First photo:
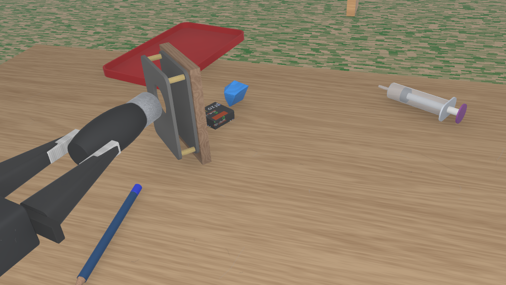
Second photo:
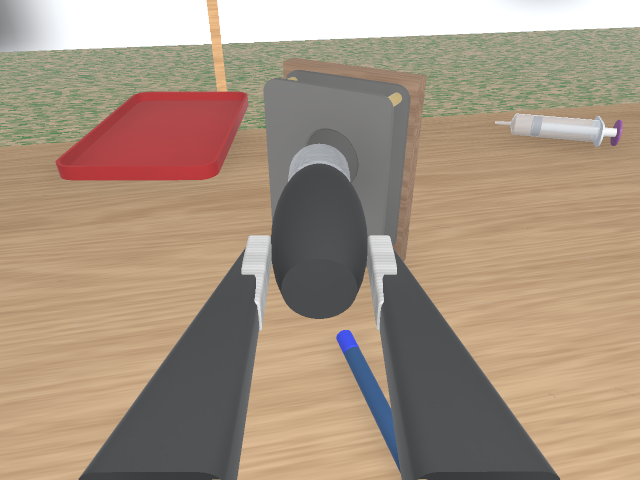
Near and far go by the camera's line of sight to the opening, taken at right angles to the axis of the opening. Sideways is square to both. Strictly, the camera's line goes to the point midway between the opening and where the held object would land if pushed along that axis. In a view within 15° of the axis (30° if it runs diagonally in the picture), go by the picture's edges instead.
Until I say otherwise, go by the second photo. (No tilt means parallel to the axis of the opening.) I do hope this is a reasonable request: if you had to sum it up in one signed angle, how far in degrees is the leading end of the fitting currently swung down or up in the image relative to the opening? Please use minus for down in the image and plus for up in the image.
+19°

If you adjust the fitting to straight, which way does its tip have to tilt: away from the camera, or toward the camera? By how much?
Toward the camera, 25 degrees

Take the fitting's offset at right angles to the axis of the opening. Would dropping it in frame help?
No

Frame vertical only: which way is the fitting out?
Toward the bottom

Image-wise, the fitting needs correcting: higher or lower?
Higher

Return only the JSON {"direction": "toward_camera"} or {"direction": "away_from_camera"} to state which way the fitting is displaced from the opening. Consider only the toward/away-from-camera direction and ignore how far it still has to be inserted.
{"direction": "away_from_camera"}
